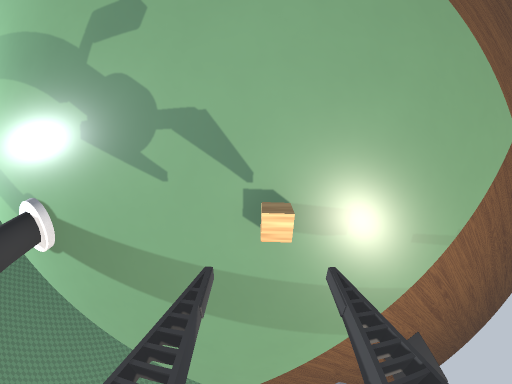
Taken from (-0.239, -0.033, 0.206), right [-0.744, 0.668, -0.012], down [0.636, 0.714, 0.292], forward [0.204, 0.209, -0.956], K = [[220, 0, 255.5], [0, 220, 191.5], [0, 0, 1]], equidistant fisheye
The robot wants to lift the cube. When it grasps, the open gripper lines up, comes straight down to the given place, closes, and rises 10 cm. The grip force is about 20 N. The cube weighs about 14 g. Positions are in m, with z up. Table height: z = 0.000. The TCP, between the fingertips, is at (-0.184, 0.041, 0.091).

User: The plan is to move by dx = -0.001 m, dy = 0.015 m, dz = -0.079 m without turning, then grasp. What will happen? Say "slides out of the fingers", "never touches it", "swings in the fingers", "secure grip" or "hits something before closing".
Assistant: secure grip

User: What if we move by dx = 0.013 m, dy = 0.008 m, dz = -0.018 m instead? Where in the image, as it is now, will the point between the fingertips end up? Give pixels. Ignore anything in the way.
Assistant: (264, 274)

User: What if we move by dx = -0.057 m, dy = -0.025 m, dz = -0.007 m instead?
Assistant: (315, 189)
